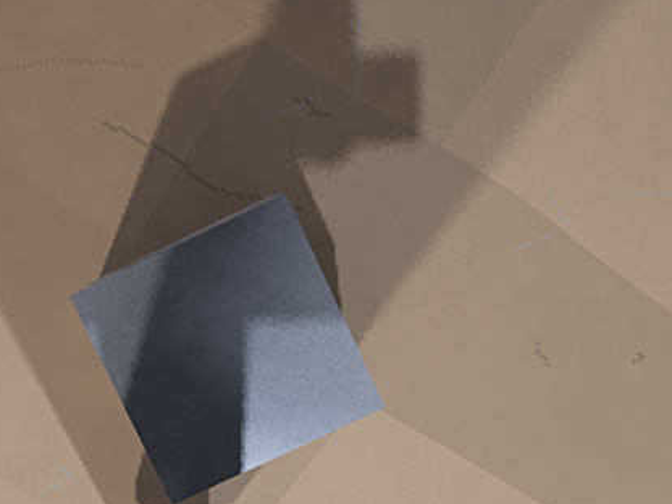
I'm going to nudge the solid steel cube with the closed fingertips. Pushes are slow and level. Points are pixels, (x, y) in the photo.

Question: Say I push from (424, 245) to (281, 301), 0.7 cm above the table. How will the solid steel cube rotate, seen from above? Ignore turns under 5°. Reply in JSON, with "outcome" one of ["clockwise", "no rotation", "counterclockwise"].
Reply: {"outcome": "no rotation"}
